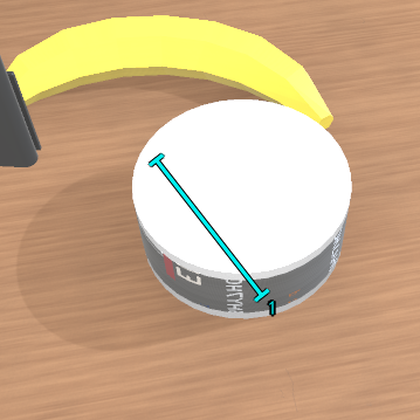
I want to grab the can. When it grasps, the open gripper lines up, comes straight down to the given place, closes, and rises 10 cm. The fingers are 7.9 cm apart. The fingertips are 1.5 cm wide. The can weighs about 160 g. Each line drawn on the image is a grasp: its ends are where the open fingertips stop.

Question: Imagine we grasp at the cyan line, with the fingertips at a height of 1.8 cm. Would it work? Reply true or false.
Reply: false
